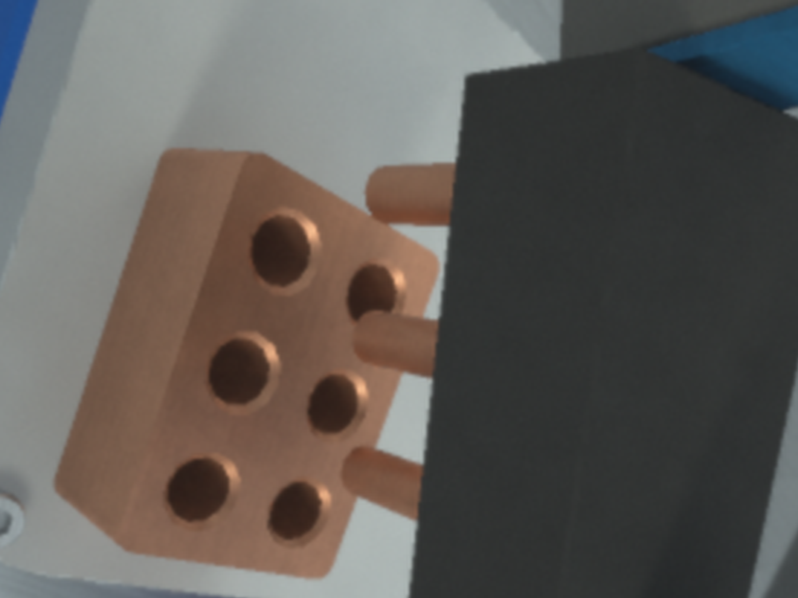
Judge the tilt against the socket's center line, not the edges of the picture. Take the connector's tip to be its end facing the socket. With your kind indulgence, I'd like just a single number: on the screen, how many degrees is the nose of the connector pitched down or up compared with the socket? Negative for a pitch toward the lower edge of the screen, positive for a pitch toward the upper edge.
-3°
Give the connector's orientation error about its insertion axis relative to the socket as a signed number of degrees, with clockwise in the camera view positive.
-16°
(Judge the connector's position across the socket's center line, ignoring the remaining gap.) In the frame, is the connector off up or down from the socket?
up
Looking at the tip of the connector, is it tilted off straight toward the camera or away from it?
Away
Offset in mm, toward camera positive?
-4.1 mm
